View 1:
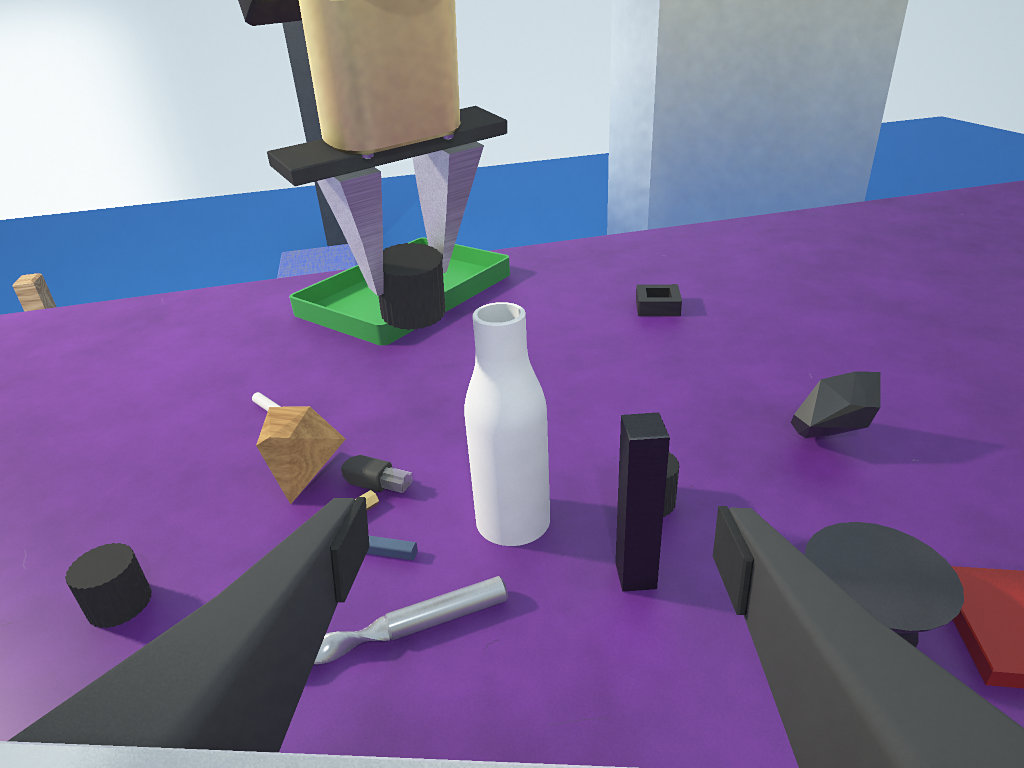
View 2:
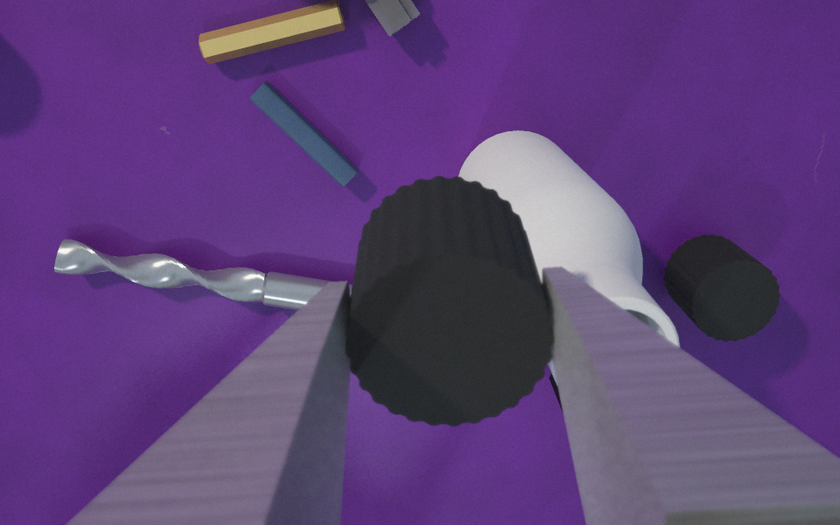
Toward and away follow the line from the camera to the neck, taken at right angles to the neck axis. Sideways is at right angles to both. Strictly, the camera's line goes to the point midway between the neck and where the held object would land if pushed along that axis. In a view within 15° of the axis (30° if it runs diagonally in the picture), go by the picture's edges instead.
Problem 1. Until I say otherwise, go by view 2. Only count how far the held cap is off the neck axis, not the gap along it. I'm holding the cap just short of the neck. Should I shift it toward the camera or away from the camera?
I should shift it away from the camera.

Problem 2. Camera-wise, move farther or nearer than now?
Farther

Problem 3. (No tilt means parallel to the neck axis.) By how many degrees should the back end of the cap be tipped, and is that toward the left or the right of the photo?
5°, toward the right.

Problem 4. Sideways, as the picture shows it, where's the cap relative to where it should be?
Too far left

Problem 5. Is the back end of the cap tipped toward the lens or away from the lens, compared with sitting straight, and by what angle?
Away from the lens, 7°
